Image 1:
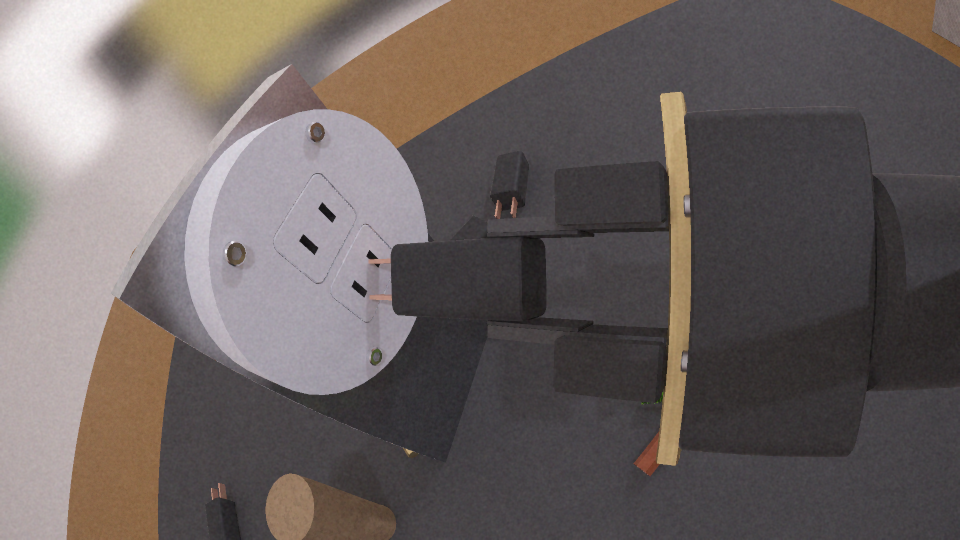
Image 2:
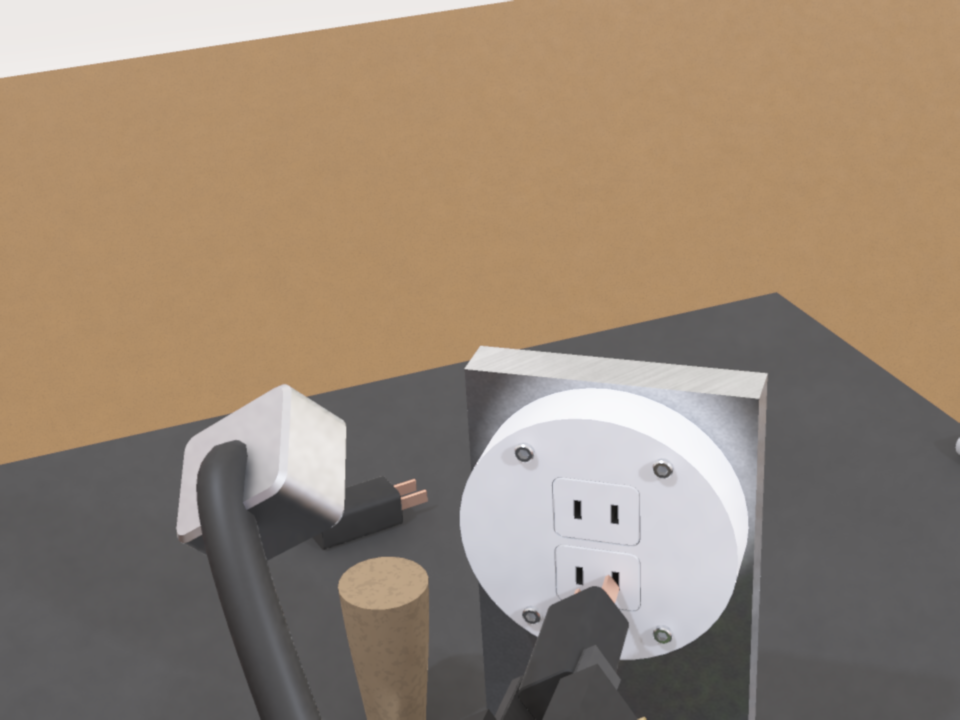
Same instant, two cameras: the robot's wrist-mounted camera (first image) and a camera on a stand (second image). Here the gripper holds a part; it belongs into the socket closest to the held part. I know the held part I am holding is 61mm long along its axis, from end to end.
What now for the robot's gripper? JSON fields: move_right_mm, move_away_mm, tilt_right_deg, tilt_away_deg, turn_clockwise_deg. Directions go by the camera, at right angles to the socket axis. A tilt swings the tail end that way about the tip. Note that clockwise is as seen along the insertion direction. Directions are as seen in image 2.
{"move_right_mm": -1.4, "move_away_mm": -3.5, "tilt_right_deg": -3, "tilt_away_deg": 1, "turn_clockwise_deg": 34}
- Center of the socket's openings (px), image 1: [366, 273]
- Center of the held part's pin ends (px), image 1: [374, 279]
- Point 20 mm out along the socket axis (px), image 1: [409, 276]
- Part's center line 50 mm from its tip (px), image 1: [498, 278]
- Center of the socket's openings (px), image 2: [597, 578]
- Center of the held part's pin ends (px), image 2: [597, 588]
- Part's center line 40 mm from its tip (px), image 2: [574, 660]
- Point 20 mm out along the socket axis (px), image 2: [582, 612]
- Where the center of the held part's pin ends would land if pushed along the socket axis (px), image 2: [598, 587]
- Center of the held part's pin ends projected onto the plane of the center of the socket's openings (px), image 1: [373, 279]
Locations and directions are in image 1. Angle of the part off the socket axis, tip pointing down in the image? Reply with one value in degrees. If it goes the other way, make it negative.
+3
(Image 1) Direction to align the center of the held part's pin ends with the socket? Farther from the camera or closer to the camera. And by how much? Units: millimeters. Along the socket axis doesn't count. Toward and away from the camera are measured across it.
Closer, 3.4 mm
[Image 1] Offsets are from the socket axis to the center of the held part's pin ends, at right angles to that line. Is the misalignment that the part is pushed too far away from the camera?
Yes
